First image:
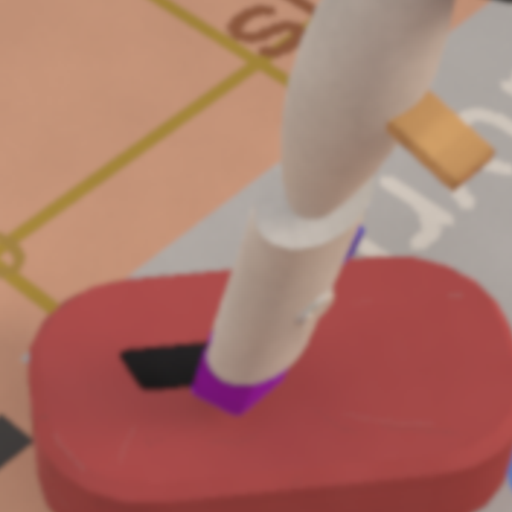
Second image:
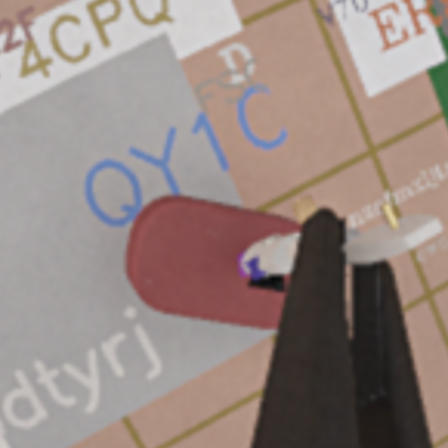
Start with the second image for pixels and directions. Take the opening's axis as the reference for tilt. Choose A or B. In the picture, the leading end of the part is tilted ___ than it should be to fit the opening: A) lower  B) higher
A
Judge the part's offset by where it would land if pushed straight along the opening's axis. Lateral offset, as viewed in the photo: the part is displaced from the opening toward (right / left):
Left
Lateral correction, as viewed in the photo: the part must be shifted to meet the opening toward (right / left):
Right
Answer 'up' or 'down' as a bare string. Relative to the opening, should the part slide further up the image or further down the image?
down
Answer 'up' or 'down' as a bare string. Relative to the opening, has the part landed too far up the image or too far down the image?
up
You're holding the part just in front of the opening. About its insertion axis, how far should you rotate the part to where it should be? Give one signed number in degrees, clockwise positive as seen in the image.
+37°
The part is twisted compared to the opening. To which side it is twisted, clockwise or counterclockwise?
Counterclockwise
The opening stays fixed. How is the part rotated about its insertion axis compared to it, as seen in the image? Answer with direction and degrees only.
counterclockwise 37 degrees
